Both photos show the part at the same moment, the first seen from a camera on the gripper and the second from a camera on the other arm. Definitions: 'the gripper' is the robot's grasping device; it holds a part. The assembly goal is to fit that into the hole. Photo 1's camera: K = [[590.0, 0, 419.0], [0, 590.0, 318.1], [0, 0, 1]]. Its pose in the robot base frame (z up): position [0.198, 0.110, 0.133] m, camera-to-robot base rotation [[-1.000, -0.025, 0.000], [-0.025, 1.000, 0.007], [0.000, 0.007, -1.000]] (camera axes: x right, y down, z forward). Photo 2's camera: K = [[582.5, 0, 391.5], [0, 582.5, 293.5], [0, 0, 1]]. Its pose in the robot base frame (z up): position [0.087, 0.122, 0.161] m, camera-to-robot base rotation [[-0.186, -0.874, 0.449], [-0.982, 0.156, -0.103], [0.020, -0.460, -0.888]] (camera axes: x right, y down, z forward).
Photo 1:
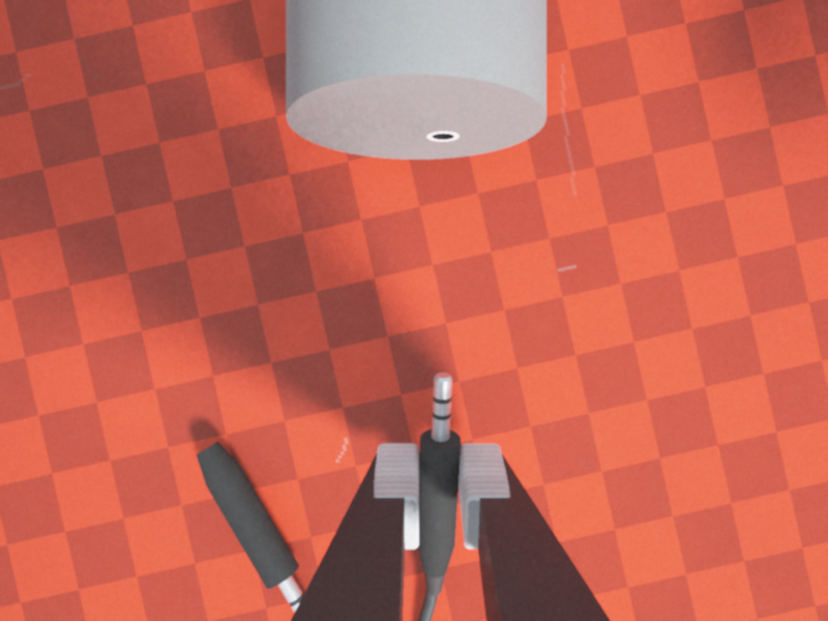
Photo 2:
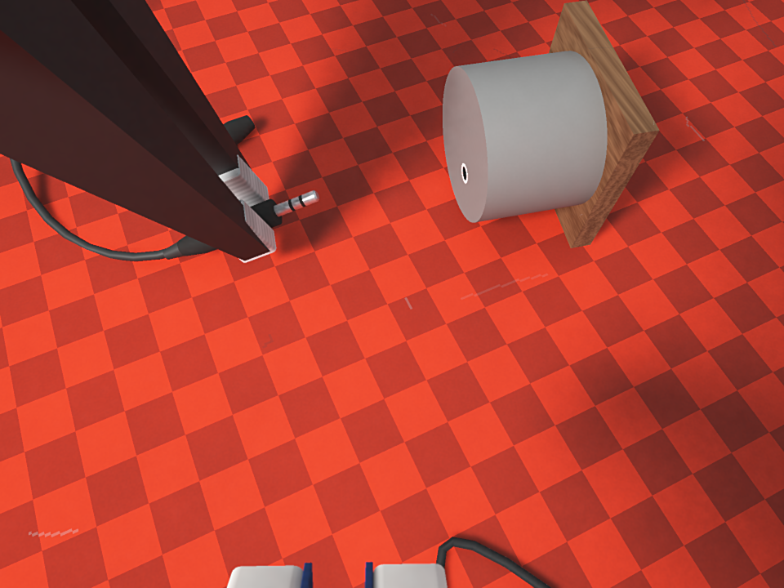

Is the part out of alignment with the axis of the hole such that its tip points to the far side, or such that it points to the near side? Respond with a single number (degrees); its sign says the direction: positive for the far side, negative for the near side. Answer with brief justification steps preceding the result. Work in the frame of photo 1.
If it were straight, the part would be seen about 96° from end-on
It's seen about 117° from end-on
Its rear end leans 117 - 96 = 21° to the far side, so its tip points to the near side
Answer: -21
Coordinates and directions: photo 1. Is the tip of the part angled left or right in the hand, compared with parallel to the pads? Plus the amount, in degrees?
Right, 1°
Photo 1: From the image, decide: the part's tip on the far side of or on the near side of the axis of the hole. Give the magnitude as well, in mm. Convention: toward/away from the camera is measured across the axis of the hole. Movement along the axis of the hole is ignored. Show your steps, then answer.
Photo 1: tip at (443, 375), hole at (443, 136)
Photo 2: tip at (317, 195), hole at (464, 173)
Let g be the gap along the axis, d the offset away from photo 1's camera, and s the offset to the right in photo 1
s ≈ 0.1 mm
In photo 1 it looks 42.8 mm out along the axis: 0.96 g + 0.29 d = 42.8
In photo 2 it looks -0.5 mm across the axis (down is positive): 0.64 d + 0.77 s = -0.5
Solving: g = 44.9 mm, d = -0.9 mm
Answer: Near side, 0.9 mm
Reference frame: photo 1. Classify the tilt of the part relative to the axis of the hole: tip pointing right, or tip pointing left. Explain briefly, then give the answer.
Tip at (443, 375)
30 mm back along its center line: (437, 505)
If it were straight, that would be at (443, 535)
The difference has a component of 5.7 px left
At about 5.08 px/mm, that's 5.7 / 5.08 = 1.1 mm
Its rear end leans asin(1.1 / 30) = 2° that way, so its tip points right
Answer: Right
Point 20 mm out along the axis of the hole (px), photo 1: (442, 242)
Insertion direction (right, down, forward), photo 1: [0.00, -1.00, -0.01]
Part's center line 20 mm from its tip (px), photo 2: (257, 218)
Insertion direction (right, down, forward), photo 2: [0.98, -0.18, 0.11]
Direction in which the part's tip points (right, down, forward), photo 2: [0.92, -0.31, -0.23]
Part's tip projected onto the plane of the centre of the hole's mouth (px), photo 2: (465, 171)
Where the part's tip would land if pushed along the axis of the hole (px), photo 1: (443, 134)
